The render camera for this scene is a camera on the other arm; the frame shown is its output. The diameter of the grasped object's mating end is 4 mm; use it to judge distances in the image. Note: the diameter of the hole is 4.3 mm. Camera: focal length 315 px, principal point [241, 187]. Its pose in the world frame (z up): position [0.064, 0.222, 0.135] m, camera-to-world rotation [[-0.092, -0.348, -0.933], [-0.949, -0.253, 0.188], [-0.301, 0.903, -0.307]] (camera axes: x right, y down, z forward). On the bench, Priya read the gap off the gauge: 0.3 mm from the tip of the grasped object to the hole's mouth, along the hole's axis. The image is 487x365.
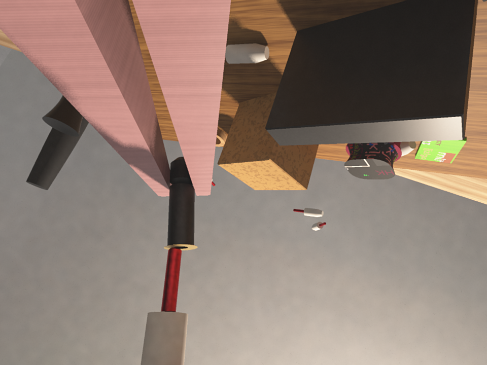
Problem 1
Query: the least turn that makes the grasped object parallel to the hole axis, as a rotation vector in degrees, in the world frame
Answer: [2, -7, -2]
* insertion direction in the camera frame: [-0.04, -0.93, 0.35]
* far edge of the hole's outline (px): [180, 248]

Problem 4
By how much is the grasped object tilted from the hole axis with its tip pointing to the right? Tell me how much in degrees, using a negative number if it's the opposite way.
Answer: 4

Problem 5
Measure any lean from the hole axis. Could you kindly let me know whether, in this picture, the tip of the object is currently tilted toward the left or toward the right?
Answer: The tip is tilted toward the right.

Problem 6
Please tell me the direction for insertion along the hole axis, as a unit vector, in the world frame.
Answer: [0.00, 0.35, -0.94]
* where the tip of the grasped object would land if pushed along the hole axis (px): [175, 247]

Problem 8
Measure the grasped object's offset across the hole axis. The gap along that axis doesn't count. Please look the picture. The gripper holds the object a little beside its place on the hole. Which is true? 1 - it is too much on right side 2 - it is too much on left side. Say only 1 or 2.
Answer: 2

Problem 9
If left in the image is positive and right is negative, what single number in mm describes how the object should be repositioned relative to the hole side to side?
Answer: -1.6 mm
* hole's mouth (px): [180, 247]

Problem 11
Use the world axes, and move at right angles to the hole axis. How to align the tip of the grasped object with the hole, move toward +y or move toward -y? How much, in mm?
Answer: -y, 1.5 mm
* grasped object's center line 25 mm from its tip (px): [165, 342]
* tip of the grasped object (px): [175, 248]
